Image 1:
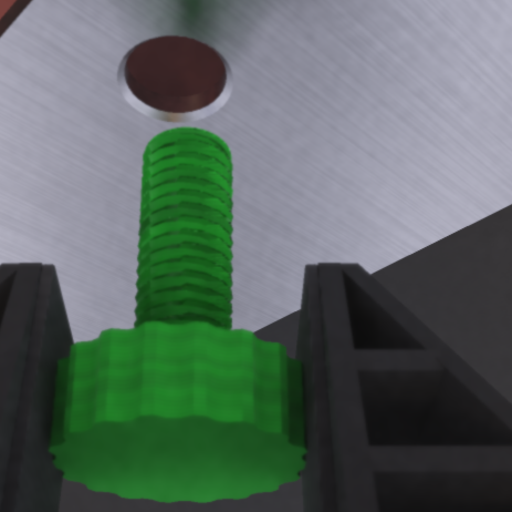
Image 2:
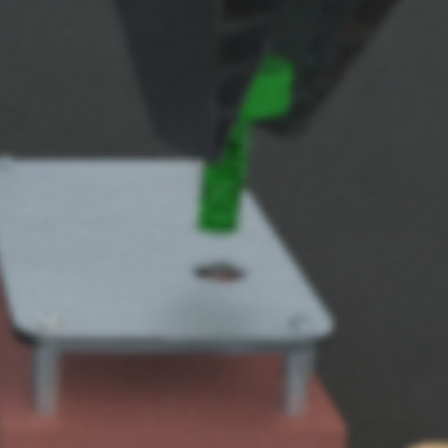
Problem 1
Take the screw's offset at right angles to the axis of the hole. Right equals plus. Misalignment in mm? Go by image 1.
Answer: 1.3 mm
